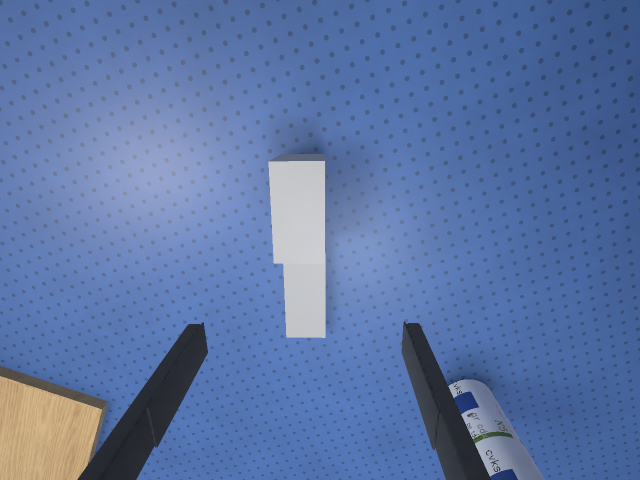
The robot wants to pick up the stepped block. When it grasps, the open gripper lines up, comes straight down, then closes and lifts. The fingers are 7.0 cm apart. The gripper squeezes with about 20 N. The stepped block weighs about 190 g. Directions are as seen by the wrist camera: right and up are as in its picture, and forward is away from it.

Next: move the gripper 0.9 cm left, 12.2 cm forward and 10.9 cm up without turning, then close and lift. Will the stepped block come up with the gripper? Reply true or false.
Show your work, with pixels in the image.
Open fingertips: [251, 138] and [348, 136]
Their height above the table: 3.4 cm
Way in: clear.
Between the pads: nothing. They close 0.8 cm to the side of it.
Answer: false
